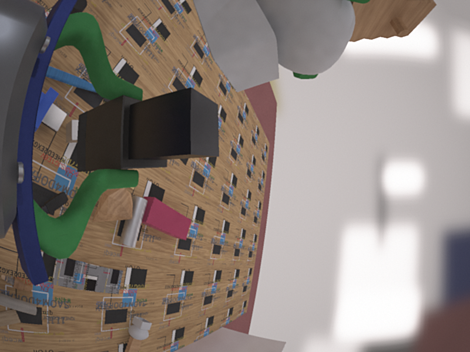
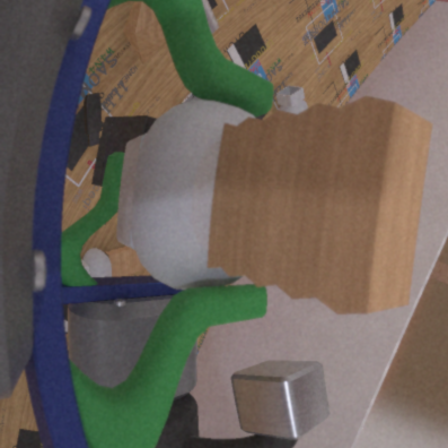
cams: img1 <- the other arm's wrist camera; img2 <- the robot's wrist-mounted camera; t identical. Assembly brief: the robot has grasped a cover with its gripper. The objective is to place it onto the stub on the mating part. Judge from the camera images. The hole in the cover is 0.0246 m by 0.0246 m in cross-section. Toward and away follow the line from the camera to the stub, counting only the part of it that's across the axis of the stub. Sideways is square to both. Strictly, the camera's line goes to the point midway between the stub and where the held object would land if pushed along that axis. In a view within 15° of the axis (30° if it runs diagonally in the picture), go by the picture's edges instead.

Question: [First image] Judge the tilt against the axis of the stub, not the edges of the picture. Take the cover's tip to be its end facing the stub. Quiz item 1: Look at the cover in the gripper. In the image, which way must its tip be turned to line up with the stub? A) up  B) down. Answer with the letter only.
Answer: A
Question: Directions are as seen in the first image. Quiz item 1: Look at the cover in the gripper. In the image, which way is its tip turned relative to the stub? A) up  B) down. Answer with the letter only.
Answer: B
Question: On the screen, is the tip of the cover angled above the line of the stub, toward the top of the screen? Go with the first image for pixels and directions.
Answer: No
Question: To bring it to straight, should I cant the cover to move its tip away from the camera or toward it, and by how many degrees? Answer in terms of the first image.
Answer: Tip away from the camera, 11°
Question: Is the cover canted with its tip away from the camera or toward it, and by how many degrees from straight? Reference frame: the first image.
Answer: Tip toward the camera, 11°
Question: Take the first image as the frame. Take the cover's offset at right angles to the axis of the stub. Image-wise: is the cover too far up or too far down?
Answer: Too far up
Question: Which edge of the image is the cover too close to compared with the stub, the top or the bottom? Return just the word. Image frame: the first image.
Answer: top
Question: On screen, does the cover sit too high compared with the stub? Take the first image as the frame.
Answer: Yes
